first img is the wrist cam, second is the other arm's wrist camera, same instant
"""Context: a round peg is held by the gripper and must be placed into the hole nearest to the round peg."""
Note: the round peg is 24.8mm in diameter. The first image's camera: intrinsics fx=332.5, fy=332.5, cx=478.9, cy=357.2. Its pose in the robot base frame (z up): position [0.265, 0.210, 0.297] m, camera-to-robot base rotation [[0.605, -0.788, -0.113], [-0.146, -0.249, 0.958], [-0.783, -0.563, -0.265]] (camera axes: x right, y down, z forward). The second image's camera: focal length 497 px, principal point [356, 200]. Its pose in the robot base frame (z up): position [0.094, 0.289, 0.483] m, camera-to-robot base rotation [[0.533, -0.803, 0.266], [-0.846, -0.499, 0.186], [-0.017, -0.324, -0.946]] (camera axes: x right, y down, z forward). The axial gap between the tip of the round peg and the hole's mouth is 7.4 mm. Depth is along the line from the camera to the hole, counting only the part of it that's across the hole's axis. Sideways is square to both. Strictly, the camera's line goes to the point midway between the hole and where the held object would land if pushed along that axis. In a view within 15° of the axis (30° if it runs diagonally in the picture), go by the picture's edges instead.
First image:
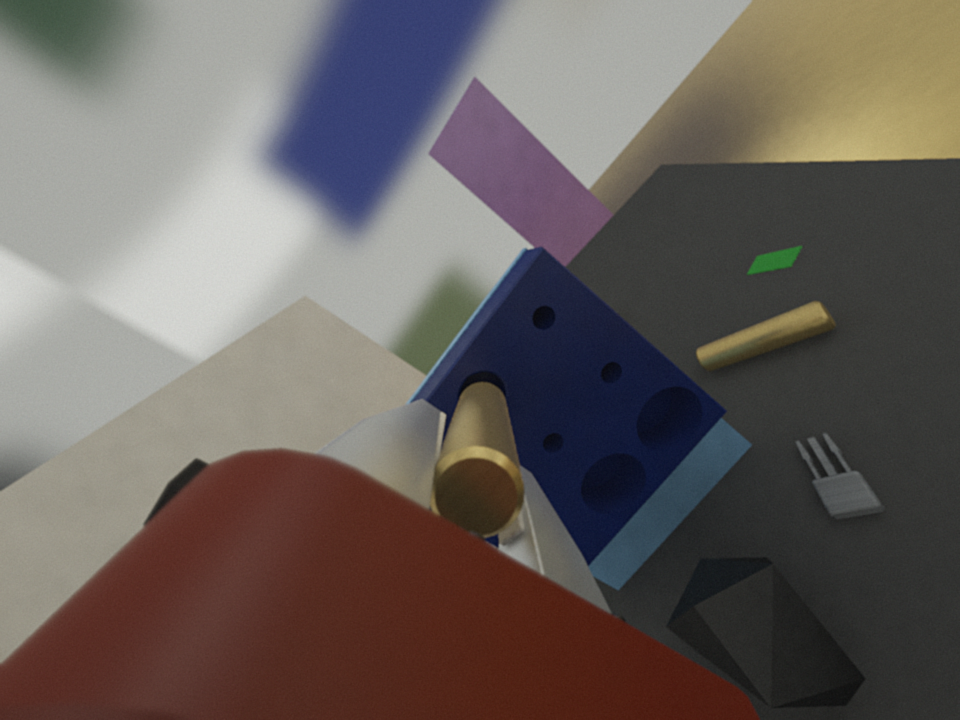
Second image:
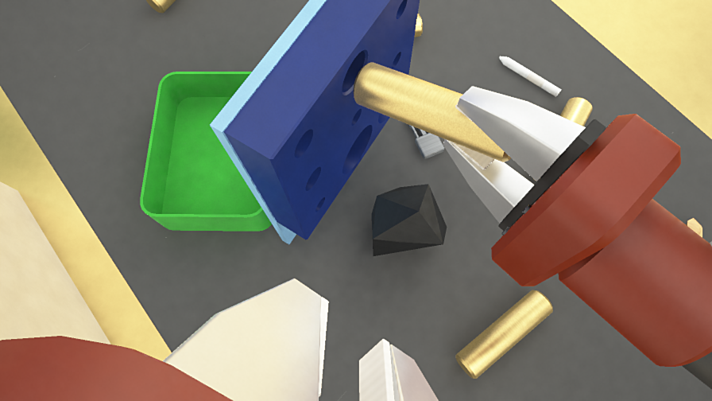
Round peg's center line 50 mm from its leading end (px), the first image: [480, 437]
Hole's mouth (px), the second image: [355, 73]
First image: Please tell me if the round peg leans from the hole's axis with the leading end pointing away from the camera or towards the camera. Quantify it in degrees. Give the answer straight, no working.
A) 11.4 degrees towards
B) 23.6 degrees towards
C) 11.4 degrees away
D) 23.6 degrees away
C
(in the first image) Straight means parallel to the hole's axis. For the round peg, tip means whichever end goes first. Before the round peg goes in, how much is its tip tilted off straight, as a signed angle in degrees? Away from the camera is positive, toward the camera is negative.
+11.4°
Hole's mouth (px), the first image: [483, 395]
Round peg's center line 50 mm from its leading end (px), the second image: [441, 112]
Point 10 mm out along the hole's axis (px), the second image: [369, 80]
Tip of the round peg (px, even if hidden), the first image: [482, 404]
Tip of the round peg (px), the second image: [363, 82]
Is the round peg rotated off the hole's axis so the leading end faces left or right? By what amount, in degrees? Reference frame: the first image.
Right, 6.1 degrees
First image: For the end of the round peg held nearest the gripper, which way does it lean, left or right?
left
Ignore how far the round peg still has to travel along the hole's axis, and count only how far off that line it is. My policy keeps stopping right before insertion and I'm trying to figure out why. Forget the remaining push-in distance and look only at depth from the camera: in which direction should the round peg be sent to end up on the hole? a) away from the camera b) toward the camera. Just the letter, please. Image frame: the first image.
b
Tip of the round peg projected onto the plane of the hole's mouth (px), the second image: [352, 76]
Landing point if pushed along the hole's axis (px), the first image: [480, 399]
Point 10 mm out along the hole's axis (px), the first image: [486, 402]
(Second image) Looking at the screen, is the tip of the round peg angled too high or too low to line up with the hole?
Too low
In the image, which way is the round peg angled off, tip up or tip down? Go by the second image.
Tip down
